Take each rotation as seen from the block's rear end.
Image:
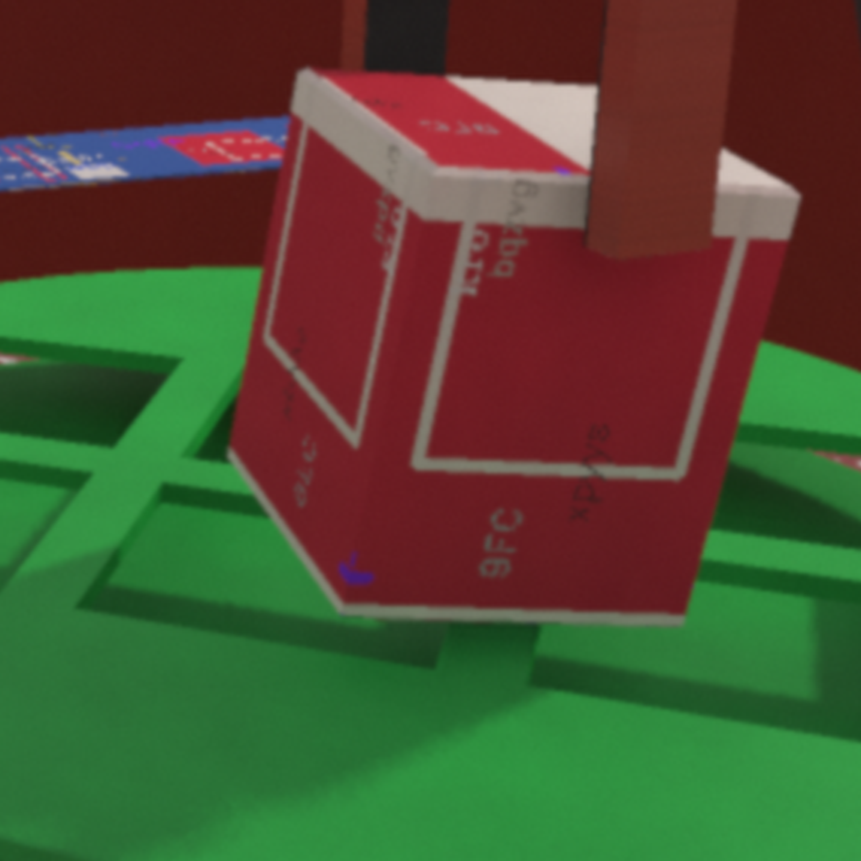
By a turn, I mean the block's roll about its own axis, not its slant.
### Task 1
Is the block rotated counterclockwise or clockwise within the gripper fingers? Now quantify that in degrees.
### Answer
Clockwise, 10 degrees
